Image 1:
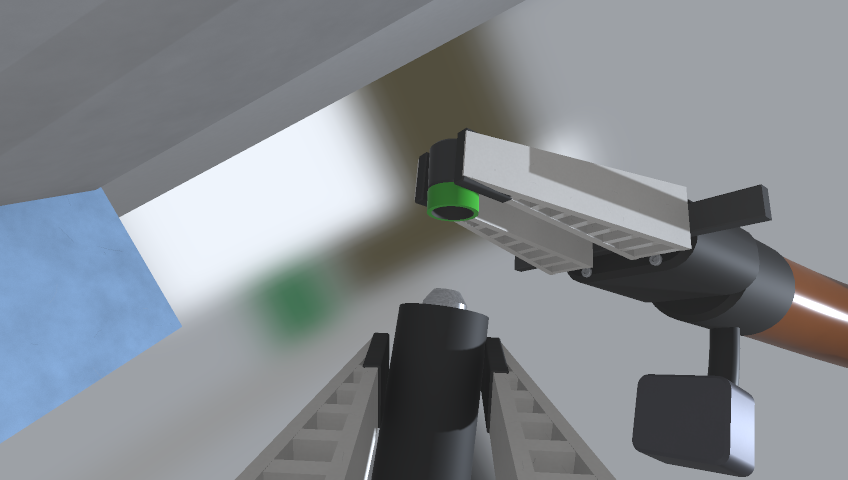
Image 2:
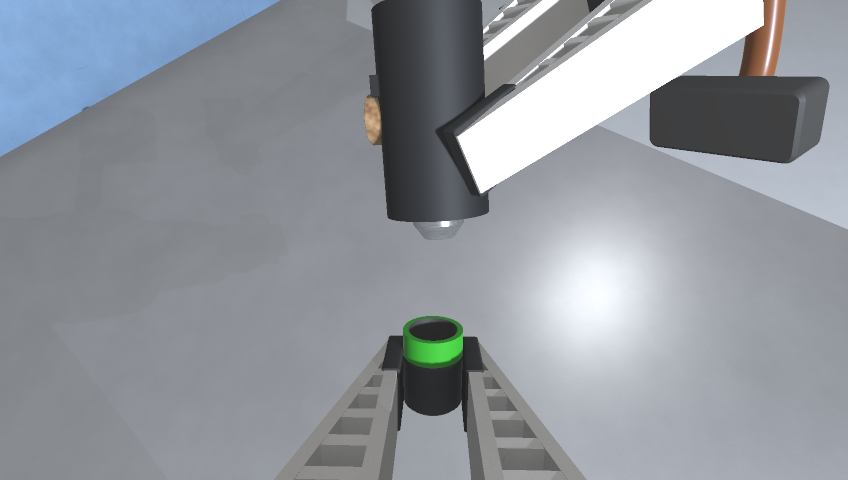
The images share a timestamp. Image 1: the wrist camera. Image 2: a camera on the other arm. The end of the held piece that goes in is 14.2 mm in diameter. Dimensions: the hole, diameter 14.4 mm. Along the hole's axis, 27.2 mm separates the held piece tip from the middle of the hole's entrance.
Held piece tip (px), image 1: (446, 291)
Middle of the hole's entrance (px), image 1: (452, 213)
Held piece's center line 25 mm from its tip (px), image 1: (435, 371)
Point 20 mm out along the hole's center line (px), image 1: (450, 271)
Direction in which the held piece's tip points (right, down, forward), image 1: [0.15, -0.95, 0.26]
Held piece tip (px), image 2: (439, 236)
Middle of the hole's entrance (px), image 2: (433, 328)
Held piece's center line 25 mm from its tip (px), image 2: (434, 146)
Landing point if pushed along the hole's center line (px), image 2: (438, 324)
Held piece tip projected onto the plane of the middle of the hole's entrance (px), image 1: (449, 210)
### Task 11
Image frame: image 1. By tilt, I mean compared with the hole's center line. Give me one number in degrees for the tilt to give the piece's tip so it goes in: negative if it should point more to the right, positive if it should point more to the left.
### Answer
+6°
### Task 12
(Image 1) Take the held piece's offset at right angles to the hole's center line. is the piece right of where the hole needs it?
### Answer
no
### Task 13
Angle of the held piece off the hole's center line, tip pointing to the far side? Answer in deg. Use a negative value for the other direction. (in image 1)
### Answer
0
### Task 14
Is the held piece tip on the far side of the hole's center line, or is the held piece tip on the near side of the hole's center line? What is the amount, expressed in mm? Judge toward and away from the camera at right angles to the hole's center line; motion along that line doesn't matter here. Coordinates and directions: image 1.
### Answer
2.9 mm to the near side
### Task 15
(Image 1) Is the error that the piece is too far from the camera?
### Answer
No
